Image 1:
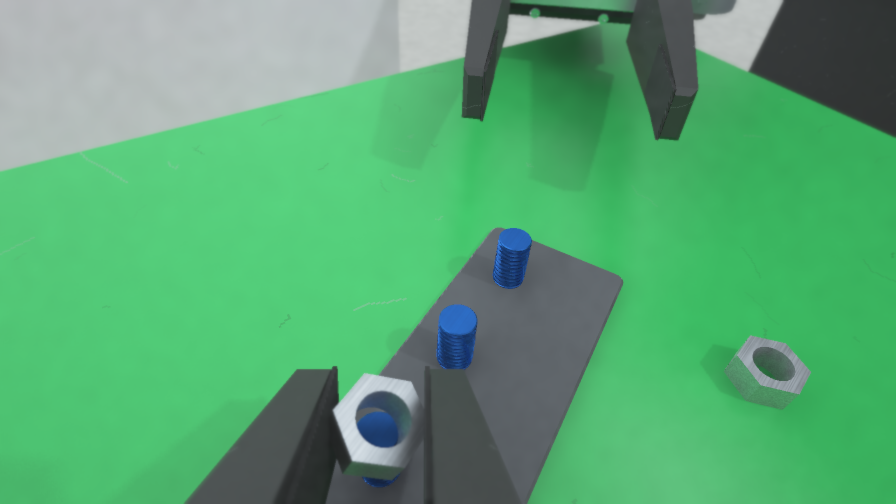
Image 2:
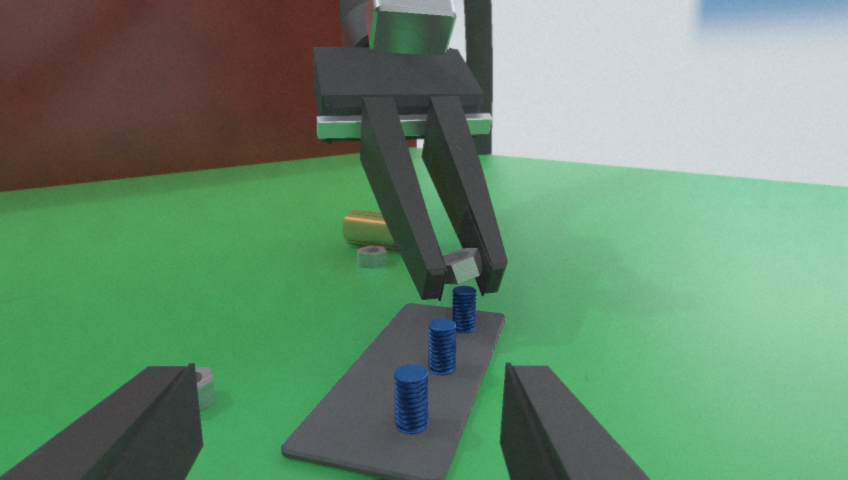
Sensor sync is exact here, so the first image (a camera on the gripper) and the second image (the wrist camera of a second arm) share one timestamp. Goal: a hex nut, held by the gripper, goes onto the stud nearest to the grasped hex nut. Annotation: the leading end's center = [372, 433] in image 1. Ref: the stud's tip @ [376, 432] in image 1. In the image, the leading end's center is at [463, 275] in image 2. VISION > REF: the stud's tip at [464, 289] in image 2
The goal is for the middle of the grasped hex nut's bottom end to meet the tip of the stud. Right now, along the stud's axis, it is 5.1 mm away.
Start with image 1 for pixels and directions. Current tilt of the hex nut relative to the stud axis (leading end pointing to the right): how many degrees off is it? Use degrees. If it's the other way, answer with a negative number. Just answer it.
-17

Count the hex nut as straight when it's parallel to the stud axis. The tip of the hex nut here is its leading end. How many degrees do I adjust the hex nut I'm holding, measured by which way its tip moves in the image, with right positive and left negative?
17°

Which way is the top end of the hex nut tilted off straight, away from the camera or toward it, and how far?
Toward the camera, 9 degrees

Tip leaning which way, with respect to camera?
Away from the camera.

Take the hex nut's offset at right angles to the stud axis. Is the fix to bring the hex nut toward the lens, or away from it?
Away from the lens, 2.4 mm.

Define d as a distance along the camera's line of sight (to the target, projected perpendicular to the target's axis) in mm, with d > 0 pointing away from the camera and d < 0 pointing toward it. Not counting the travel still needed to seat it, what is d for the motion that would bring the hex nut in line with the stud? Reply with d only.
2.4
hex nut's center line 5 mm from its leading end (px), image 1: [378, 425]
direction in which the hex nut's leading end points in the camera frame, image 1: [-0.36, 0.60, 0.72]
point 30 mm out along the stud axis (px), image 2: [465, 217]
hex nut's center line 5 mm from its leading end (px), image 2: [459, 264]
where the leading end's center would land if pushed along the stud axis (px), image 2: [463, 287]
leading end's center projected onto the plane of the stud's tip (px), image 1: [373, 445]
